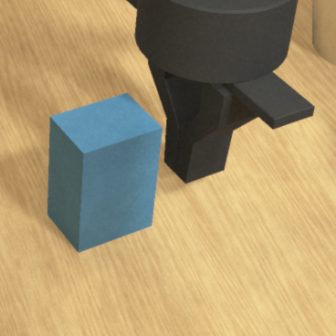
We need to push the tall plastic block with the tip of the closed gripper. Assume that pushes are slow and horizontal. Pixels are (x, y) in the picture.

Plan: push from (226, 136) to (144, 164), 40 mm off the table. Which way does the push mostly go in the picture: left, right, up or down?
left

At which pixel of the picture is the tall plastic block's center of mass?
(102, 172)

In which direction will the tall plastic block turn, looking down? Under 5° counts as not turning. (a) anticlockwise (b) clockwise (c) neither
b
